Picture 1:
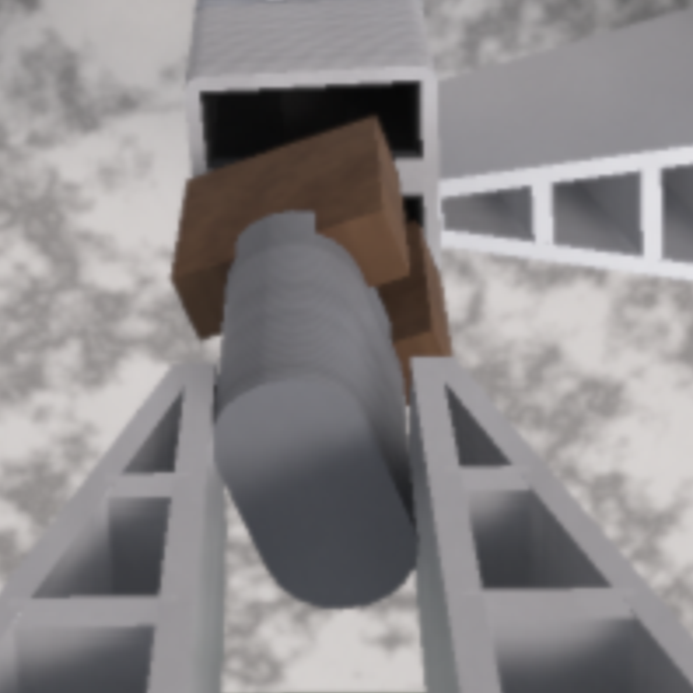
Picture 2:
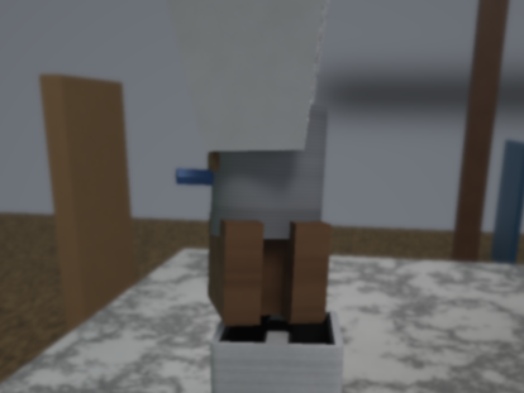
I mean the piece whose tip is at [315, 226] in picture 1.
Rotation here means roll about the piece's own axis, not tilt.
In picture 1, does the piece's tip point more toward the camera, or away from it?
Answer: away
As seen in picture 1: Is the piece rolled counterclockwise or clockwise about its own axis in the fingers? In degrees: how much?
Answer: 20° counterclockwise
